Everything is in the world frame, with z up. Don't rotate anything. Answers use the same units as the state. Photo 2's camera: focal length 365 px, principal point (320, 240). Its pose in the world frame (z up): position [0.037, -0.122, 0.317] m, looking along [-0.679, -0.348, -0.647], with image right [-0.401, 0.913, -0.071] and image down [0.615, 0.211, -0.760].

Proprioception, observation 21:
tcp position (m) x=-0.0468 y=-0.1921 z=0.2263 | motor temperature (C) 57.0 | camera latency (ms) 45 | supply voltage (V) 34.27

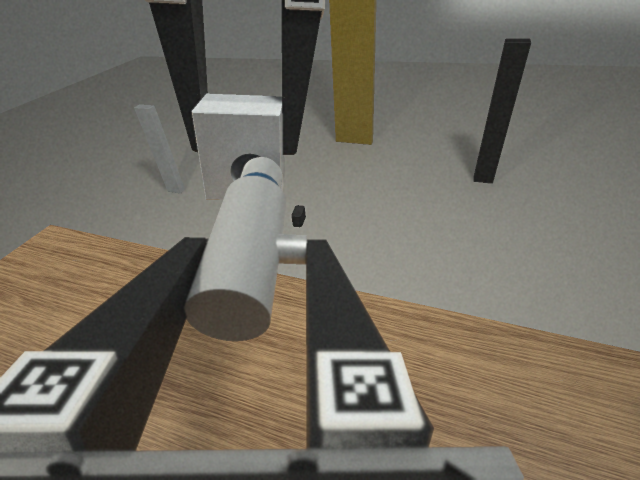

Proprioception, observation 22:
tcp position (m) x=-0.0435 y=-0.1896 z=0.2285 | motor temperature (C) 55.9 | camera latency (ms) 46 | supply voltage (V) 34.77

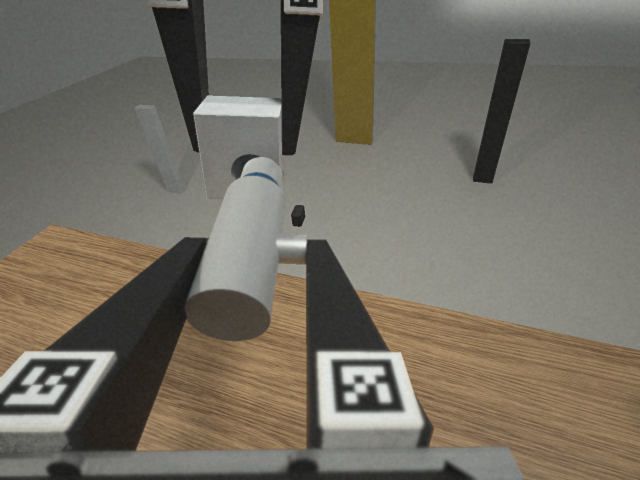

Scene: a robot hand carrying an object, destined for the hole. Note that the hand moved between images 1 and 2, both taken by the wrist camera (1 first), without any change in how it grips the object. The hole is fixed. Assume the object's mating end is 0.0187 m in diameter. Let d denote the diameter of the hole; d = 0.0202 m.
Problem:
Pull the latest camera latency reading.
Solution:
46 ms

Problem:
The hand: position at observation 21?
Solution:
x=-0.0468 y=-0.1921 z=0.2263

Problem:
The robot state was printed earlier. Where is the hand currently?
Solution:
x=-0.0435 y=-0.1896 z=0.2285
